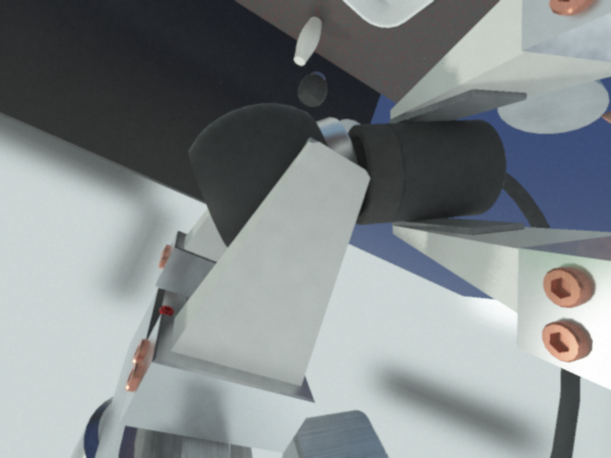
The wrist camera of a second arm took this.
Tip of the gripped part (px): (342, 152)
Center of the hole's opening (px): (354, 176)
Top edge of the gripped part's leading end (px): (332, 118)
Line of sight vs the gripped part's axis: 72°
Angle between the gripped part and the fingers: 43°
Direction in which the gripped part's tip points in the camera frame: [0.92, -0.35, 0.14]
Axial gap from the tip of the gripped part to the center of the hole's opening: 3 mm
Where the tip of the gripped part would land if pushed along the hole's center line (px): (352, 152)
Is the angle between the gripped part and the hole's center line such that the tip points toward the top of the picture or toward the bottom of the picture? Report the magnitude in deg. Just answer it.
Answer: 16° up
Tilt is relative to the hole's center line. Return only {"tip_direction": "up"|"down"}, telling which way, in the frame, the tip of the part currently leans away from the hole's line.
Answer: {"tip_direction": "up"}
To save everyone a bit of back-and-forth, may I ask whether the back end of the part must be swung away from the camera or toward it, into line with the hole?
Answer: Away
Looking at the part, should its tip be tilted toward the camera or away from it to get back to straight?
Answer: toward
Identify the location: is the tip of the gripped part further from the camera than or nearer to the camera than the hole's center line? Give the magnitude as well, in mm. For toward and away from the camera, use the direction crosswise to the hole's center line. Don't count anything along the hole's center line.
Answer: 2 mm further
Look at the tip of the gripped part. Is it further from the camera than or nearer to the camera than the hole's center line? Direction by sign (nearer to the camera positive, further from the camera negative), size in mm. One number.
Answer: -2
